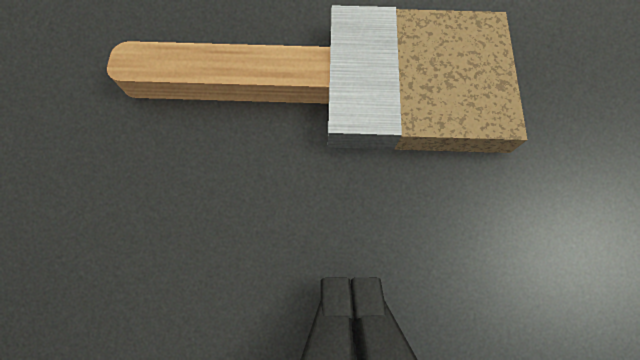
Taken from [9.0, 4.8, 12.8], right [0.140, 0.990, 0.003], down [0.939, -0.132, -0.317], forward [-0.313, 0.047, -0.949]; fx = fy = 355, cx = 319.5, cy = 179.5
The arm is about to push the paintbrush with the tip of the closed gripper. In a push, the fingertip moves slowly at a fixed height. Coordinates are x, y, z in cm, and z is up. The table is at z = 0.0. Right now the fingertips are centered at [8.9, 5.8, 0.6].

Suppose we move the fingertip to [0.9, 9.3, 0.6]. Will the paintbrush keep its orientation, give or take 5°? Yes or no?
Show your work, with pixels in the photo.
The push goes from [349, 291] to [404, 72].
In the photo, it goes mostly up.
The center of mass is at [353, 76].
The push's line passes right of the center of mass.
Pushing up, right of the center of mass, turns it counterclockwise.
Answer: No

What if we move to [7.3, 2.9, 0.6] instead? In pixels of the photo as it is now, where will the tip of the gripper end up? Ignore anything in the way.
[255, 254]
